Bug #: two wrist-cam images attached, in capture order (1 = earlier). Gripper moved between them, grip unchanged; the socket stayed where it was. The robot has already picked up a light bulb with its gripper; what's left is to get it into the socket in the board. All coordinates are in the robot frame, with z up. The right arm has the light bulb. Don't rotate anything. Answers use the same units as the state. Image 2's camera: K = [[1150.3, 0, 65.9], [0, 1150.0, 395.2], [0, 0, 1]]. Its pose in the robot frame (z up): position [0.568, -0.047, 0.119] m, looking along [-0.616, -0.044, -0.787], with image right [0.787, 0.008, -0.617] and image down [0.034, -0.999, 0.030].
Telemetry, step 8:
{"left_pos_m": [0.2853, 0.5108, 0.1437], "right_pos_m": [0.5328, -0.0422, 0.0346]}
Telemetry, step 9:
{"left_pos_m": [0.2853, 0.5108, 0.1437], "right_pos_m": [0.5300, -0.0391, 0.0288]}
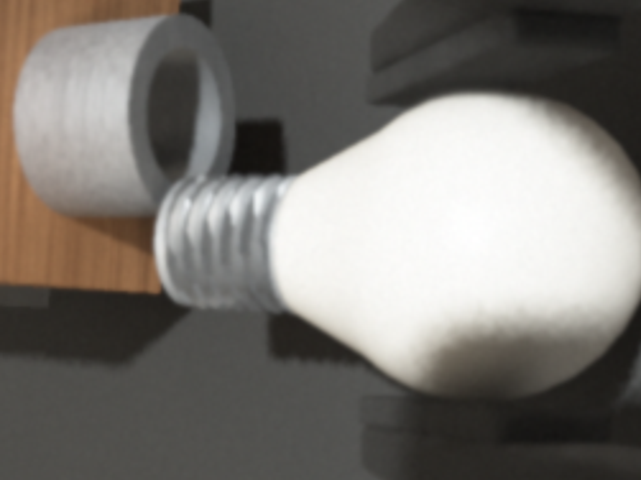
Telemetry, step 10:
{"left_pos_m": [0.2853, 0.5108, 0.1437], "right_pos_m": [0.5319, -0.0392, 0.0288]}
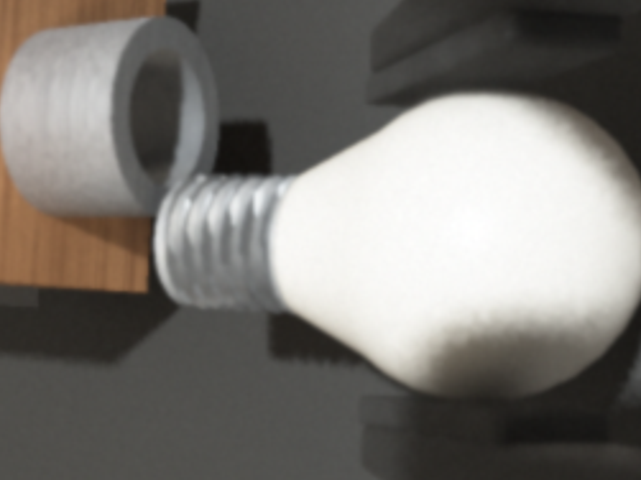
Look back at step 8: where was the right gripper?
[0.5328, -0.0422, 0.0346]
